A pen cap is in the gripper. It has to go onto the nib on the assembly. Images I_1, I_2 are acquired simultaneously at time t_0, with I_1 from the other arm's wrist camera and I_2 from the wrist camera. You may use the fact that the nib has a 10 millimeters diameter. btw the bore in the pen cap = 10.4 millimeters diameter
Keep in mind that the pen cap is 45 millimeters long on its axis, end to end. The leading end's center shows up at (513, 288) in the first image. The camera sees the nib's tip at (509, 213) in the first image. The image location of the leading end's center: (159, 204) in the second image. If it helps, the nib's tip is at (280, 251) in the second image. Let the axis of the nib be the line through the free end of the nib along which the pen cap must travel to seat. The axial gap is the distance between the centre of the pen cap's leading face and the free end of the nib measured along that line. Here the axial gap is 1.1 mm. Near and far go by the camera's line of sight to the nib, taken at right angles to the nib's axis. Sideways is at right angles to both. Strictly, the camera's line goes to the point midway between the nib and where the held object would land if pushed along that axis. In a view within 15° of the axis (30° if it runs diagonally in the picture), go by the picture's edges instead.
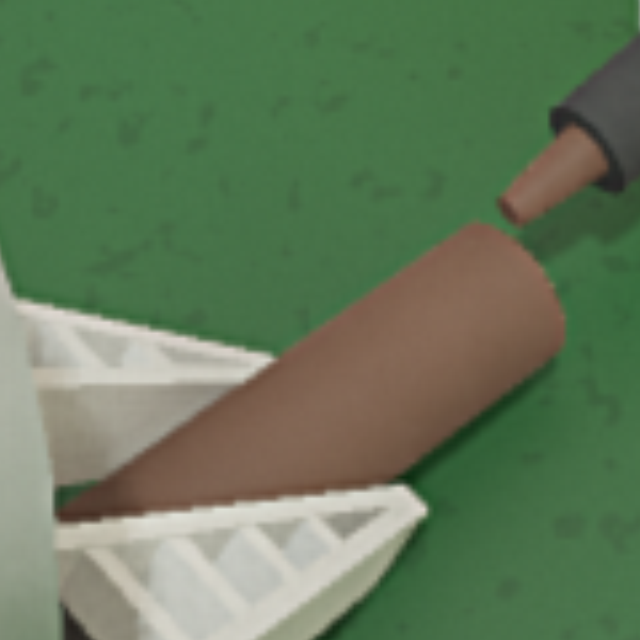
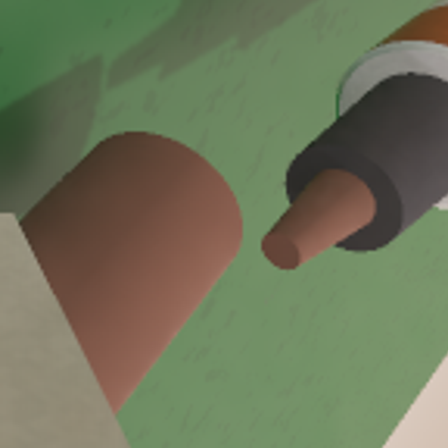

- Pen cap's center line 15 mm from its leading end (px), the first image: (376, 387)
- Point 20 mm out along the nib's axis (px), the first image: (318, 369)
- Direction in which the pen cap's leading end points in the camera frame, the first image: [0.70, -0.47, 0.54]
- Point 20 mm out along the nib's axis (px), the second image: (111, 397)
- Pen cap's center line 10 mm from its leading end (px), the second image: (96, 276)
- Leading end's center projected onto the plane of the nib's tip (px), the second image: (168, 198)
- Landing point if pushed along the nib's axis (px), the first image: (522, 280)
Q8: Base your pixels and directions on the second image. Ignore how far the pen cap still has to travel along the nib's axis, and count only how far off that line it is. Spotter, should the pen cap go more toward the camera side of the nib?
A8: Yes
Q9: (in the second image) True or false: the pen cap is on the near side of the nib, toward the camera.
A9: False
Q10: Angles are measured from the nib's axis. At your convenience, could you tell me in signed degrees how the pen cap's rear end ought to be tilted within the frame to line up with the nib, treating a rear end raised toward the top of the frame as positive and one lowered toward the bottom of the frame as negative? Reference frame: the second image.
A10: +8°
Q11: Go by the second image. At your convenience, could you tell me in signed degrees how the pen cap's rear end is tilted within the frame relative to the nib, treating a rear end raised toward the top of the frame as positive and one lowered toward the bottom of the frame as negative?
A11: -8°
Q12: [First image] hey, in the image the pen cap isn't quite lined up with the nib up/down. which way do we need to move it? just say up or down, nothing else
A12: up
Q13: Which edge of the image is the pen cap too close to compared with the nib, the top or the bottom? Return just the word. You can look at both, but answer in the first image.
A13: bottom
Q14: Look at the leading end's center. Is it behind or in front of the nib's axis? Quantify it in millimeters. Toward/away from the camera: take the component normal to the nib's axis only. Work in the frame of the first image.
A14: 7.8 mm behind
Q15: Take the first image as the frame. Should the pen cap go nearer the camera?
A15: Yes
